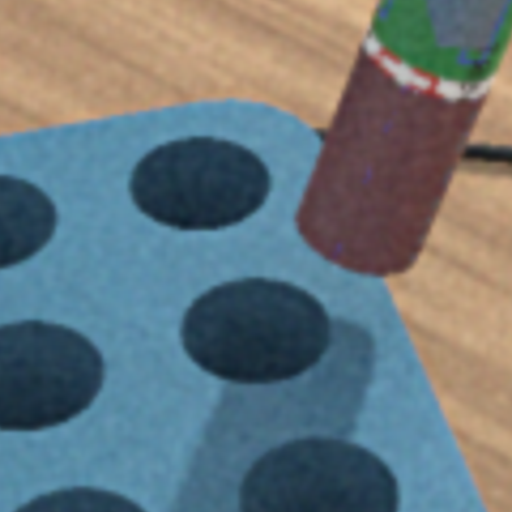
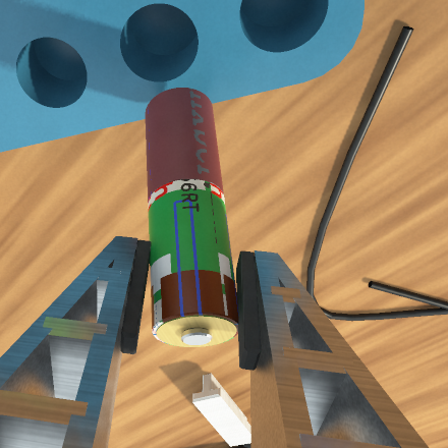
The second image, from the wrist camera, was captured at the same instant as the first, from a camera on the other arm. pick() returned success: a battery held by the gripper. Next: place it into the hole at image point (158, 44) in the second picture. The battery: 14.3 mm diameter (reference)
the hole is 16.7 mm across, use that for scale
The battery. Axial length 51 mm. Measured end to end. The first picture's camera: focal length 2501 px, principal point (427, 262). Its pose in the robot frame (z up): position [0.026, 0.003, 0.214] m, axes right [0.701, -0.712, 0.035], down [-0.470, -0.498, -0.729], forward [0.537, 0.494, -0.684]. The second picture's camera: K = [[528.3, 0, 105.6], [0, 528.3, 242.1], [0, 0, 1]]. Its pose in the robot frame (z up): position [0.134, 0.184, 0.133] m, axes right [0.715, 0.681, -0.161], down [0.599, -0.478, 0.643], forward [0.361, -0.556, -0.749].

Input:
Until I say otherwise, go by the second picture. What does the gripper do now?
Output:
Tilt the battery's tail end 9.4 deg left and 16.6 deg towards the camera, pivoting on its tip. Shift the battery 0.0066 m left and 0.0102 m towards the camera. Then slide it straight in.
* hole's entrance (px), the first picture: (255, 329)
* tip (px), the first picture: (356, 237)
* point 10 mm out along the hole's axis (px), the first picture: (254, 263)
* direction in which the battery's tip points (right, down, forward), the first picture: [-0.33, 0.77, 0.54]
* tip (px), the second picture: (178, 112)
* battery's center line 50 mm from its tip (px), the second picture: (196, 332)
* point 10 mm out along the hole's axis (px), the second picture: (154, 62)
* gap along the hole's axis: 0.0091 m
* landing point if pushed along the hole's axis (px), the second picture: (180, 93)
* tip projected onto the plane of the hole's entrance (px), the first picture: (355, 297)
